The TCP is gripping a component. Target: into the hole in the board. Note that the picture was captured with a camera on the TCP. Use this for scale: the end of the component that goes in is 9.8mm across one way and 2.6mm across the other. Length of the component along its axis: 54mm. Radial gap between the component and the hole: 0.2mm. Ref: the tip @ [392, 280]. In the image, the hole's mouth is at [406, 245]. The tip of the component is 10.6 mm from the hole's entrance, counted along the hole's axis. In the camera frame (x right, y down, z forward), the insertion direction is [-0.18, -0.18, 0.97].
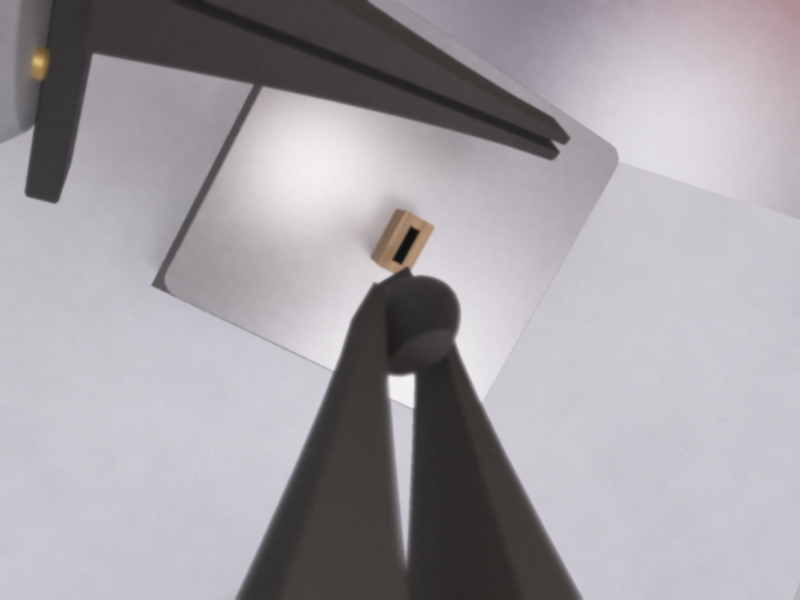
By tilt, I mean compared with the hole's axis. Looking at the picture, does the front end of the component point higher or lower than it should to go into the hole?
higher

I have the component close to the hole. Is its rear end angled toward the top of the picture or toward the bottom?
Bottom

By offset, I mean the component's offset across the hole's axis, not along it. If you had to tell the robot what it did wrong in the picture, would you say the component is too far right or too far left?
I'd say it's too far left.

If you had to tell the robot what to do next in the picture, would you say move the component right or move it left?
I'd say move it right.

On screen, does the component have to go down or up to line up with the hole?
Up

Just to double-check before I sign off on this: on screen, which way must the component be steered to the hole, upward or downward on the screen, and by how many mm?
Upward, 7.3 mm

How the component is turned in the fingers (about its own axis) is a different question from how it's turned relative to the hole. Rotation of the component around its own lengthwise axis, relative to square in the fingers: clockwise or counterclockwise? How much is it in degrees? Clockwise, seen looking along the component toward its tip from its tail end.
Clockwise, 31°

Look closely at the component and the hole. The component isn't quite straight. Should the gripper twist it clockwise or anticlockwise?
anticlockwise

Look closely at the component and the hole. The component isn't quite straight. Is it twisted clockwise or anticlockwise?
clockwise

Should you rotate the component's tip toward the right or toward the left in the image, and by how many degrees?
Toward the left, 5°

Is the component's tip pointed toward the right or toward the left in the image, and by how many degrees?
Toward the right, 5°

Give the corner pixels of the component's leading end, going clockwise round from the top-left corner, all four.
[374, 285], [406, 266], [411, 274], [379, 293]

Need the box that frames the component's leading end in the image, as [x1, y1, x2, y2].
[374, 266, 411, 293]

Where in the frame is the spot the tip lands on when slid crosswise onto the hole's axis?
[414, 249]

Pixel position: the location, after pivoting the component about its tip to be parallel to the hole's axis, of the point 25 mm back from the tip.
[413, 298]

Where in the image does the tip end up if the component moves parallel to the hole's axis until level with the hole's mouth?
[386, 273]
